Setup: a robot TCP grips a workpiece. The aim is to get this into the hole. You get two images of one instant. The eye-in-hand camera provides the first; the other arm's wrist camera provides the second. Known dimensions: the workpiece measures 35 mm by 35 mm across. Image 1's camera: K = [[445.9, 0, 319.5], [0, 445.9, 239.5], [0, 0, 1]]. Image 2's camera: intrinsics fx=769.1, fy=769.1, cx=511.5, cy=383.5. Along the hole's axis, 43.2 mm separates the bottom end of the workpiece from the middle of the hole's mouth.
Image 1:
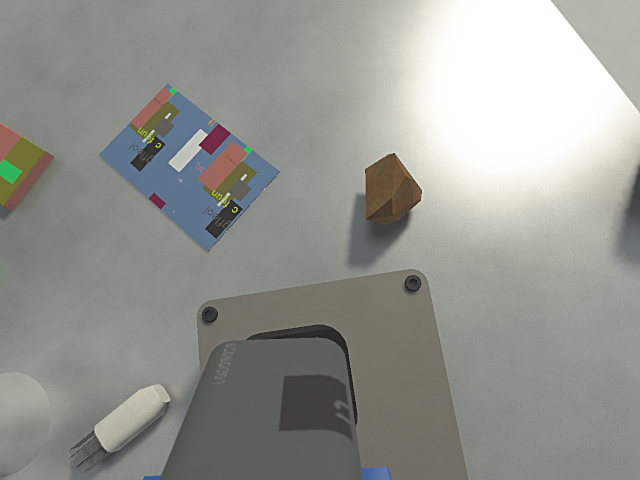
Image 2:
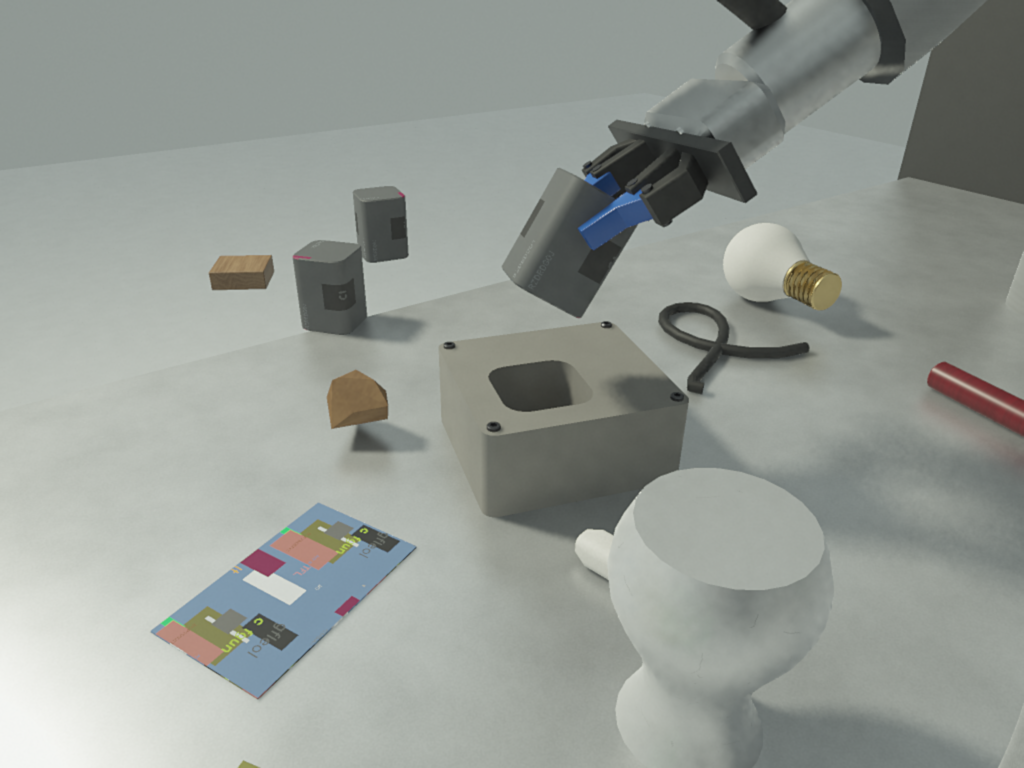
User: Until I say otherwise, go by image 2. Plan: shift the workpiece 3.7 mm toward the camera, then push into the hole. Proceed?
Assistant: Not yet. Tilt the workpiece's back end 28 deg left and 15 deg toward the camera, pivoting on its leading end. Turn it 8 deg counterclockwise, as seen from its back end. Then make that move, and guide it straight in.

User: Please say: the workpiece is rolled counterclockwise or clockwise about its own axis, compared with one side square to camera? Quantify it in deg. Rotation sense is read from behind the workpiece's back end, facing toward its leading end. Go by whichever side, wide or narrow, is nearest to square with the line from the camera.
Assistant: 20 deg counterclockwise

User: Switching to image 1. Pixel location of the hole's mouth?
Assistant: (294, 388)

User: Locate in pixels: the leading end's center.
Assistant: (279, 397)

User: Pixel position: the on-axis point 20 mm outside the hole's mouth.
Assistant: (282, 392)

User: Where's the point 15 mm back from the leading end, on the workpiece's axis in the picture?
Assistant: (275, 438)

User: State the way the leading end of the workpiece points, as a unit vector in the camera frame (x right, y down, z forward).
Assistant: [-0.02, -0.28, 0.96]

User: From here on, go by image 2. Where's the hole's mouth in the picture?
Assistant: (539, 384)

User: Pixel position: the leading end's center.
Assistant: (540, 293)

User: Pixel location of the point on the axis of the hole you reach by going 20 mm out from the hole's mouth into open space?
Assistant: (541, 345)

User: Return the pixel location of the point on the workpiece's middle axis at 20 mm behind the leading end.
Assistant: (564, 252)

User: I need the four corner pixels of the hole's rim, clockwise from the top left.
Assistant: (482, 369), (566, 357), (601, 400), (509, 415)

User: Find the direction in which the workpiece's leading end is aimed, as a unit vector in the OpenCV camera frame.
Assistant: [-0.50, 0.83, 0.23]

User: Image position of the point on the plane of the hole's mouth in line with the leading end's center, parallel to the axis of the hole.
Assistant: (537, 380)

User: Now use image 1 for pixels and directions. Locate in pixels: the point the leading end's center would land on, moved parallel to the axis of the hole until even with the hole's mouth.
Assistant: (304, 386)

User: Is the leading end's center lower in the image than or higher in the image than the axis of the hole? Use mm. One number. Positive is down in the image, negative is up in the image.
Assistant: -0.5
